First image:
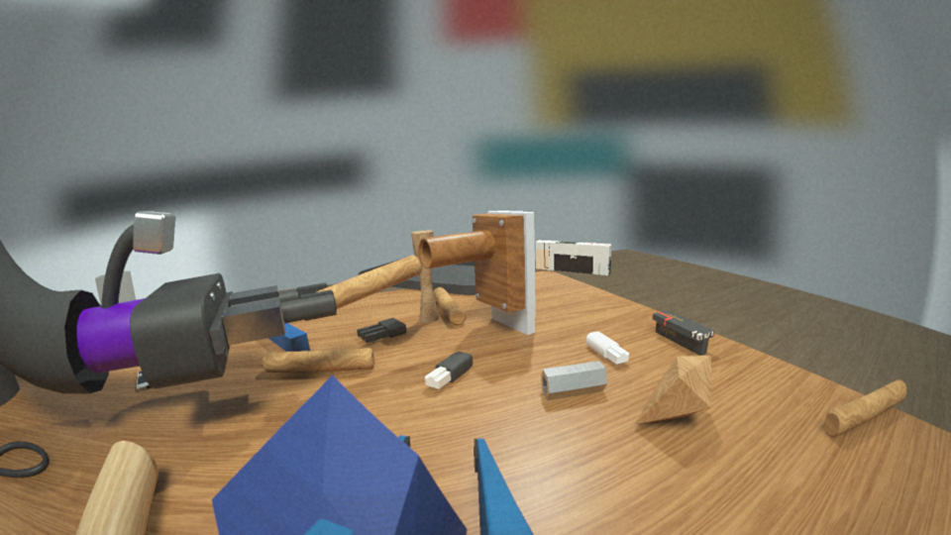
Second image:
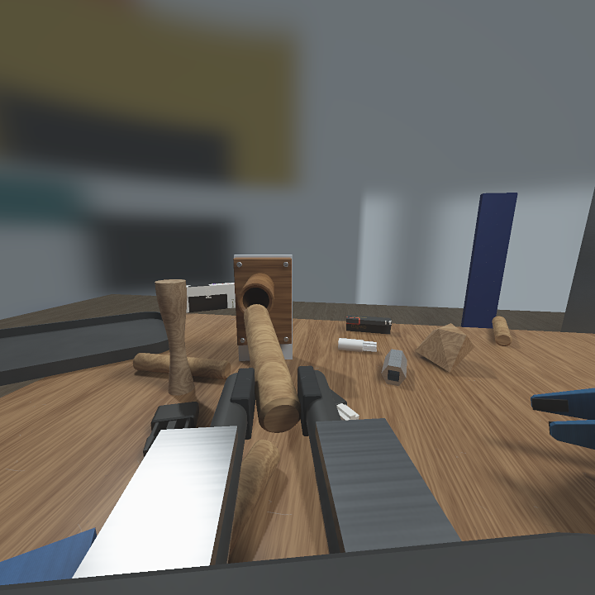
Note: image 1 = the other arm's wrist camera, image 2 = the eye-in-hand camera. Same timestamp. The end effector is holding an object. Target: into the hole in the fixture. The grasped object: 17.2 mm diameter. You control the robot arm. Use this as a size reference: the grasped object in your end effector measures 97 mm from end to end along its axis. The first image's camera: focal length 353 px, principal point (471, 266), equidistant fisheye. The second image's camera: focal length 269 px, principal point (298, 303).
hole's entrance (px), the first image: (425, 253)
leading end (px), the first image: (417, 264)
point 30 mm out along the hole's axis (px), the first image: (391, 258)
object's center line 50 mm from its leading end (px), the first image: (364, 285)
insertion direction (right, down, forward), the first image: [0.84, -0.15, 0.52]
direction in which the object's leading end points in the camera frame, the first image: [0.73, -0.32, 0.61]
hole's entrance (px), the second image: (255, 301)
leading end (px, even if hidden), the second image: (255, 314)
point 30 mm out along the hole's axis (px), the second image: (252, 311)
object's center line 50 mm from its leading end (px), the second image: (265, 352)
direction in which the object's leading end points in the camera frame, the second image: [-0.24, -0.37, 0.90]
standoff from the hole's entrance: 8.1 mm
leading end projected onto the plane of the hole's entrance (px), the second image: (256, 311)
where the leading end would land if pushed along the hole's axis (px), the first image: (425, 262)

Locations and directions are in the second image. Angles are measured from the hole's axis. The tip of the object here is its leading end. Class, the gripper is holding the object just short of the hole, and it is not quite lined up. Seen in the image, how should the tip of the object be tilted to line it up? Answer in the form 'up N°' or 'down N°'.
down 9.0°

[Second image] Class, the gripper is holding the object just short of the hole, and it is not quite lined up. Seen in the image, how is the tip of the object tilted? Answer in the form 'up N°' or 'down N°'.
up 9.0°

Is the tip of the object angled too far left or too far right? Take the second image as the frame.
Too far left

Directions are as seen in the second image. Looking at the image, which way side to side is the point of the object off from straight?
Left

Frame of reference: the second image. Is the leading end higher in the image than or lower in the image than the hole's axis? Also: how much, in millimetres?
lower, 7.9 mm

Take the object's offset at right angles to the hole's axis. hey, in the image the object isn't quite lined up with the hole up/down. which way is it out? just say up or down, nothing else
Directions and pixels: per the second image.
down
